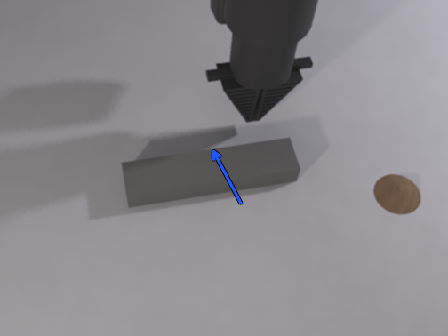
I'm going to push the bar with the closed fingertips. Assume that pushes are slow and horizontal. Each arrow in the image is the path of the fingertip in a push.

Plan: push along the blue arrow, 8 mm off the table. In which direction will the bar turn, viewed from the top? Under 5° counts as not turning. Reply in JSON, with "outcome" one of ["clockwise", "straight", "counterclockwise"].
{"outcome": "counterclockwise"}
